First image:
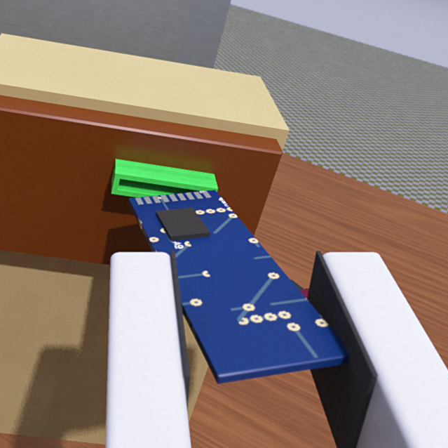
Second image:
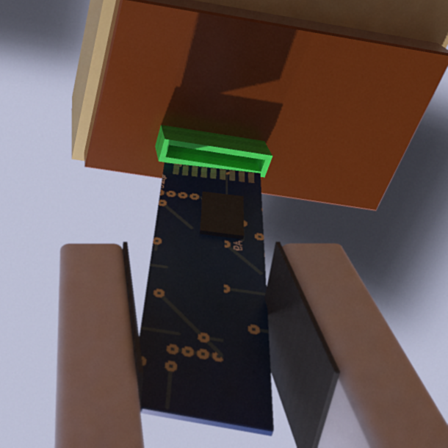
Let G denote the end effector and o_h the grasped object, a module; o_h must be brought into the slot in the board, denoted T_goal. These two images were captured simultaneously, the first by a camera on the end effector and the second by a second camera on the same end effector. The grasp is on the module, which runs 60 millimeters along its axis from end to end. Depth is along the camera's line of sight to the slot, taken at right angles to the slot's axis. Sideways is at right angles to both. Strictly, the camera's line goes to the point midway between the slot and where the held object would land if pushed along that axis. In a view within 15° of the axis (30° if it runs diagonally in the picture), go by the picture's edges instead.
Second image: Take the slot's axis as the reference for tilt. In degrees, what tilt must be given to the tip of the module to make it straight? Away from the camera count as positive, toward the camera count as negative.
+2.2°
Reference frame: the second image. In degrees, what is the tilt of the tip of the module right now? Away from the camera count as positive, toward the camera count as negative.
-2.2°
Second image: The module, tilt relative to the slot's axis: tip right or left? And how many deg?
right, 13.5°
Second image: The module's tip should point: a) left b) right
a
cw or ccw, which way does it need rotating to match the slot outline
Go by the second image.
cw
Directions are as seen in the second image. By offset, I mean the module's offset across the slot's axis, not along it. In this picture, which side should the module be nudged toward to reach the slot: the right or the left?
It should be nudged toward the right.
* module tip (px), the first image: (172, 196)
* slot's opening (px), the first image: (164, 191)
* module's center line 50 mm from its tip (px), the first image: (257, 325)
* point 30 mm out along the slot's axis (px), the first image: (173, 271)
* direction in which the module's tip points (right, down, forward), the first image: [-0.20, -0.37, 0.91]
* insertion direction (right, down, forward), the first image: [0.00, -0.50, 0.87]
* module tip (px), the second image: (211, 169)
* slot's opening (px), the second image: (215, 158)
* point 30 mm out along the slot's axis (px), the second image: (247, 239)
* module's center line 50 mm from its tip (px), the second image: (202, 360)
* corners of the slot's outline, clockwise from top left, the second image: (168, 144), (265, 159), (260, 171), (165, 157)
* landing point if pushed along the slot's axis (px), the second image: (208, 161)
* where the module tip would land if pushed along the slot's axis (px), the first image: (171, 188)
